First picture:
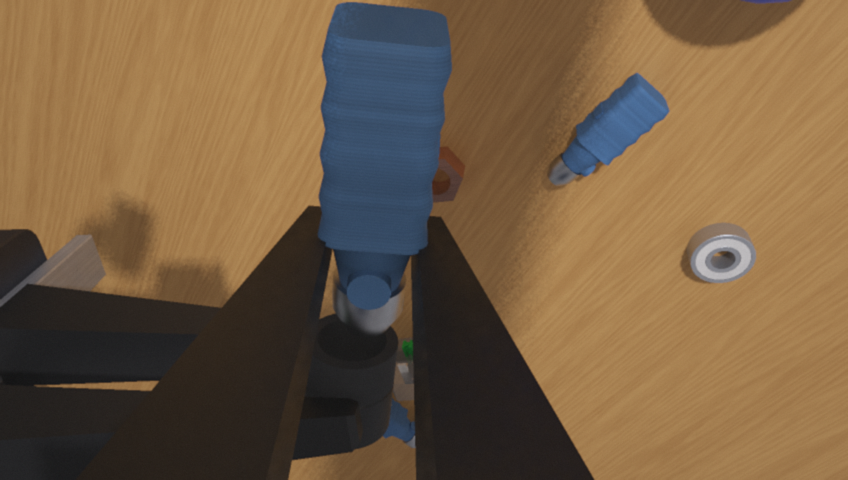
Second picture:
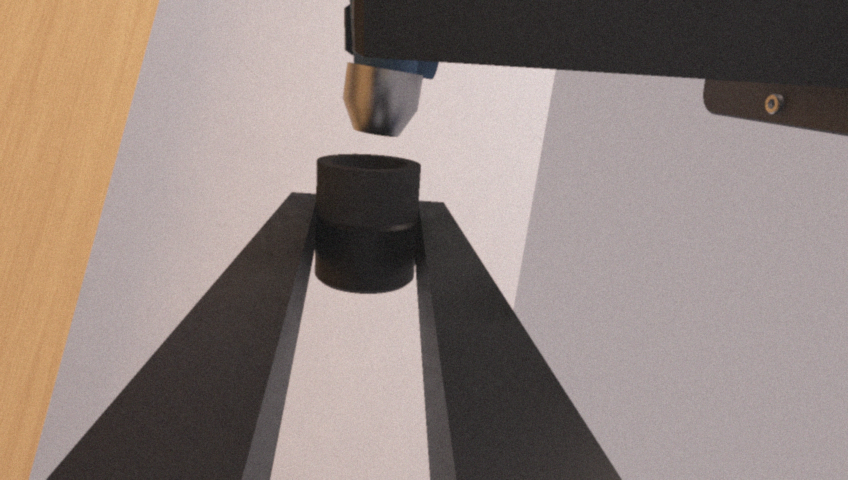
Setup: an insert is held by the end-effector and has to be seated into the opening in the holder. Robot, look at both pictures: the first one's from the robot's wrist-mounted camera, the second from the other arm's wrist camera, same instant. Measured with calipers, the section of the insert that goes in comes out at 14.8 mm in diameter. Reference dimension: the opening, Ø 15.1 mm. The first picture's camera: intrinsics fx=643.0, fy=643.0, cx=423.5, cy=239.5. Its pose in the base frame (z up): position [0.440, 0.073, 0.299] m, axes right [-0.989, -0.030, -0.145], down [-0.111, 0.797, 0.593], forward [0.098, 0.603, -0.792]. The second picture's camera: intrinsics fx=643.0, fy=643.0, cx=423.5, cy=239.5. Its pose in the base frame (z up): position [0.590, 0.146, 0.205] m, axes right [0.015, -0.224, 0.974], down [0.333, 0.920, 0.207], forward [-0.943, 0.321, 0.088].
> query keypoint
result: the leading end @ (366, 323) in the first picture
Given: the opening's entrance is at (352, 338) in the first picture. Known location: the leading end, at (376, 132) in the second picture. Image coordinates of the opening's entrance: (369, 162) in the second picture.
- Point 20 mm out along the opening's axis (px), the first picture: (357, 260)
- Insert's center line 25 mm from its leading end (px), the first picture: (374, 226)
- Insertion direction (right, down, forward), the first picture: [-0.11, 0.87, 0.47]
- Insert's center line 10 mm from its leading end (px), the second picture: (383, 81)
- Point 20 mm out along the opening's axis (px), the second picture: (373, 55)
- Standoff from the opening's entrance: 5.5 mm
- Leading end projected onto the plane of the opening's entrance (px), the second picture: (374, 160)
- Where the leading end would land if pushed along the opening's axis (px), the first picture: (364, 343)
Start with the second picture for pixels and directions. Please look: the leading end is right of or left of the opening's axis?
Right
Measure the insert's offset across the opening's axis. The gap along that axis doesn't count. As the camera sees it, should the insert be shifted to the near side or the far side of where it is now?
the near side
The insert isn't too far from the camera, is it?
Yes, it is.
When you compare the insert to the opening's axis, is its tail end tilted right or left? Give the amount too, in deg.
6.0 deg right
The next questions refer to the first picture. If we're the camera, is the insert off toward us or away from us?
toward us
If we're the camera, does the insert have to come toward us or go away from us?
away from us
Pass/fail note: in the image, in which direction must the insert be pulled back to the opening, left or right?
Left
